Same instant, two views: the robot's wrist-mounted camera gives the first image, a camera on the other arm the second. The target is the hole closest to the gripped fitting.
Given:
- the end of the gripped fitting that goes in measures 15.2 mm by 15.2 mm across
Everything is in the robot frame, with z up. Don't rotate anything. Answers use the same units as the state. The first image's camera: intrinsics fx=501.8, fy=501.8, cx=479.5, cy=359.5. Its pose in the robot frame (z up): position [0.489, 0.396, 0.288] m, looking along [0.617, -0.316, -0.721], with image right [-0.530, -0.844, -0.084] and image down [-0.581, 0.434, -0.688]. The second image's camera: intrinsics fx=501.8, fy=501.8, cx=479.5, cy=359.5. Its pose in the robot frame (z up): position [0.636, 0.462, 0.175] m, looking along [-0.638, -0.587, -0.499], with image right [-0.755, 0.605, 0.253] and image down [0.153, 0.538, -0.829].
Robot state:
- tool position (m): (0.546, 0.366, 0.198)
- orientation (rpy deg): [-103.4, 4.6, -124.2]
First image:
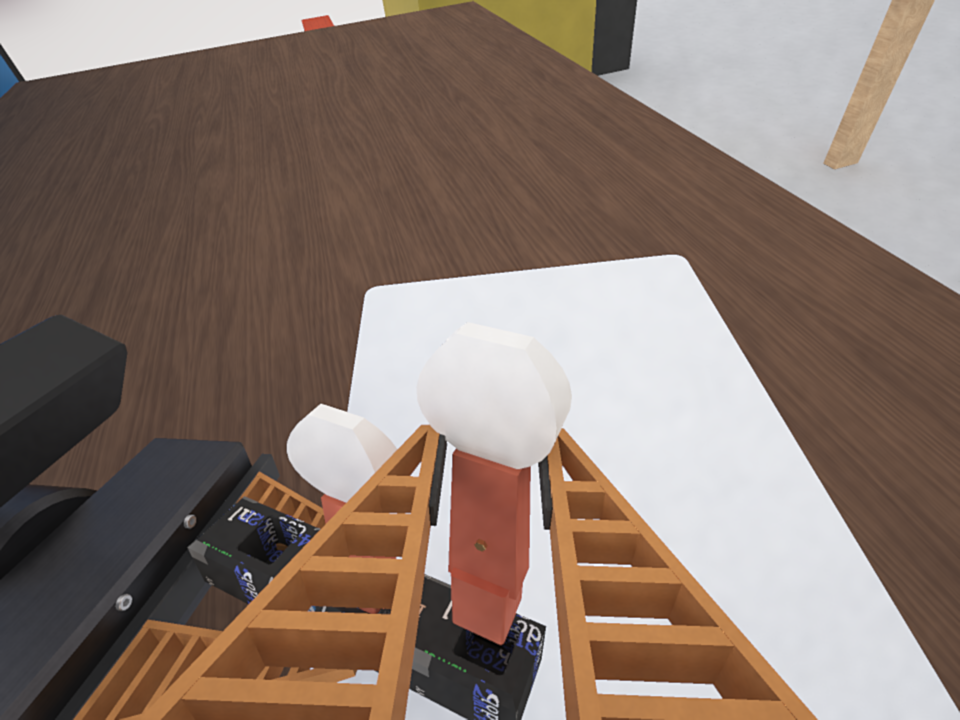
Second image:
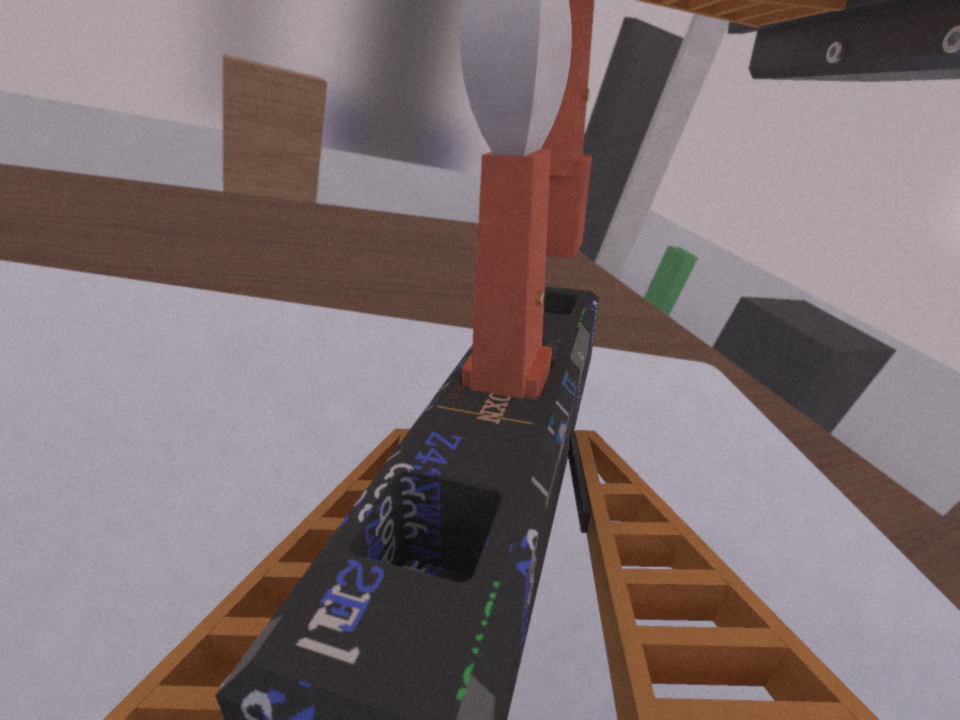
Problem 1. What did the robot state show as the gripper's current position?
(0.546, 0.366, 0.198)
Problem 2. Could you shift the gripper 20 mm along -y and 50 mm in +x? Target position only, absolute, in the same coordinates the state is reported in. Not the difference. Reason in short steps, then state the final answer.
Now at (0.546, 0.366, 0.198)
Move by (0.050, -0.020, 0.000)
x: 0.546 + 0.050 = 0.596
y: 0.366 - 0.020 = 0.346
z: 0.198 + 0.000 = 0.198
Final answer: (0.596, 0.346, 0.198)
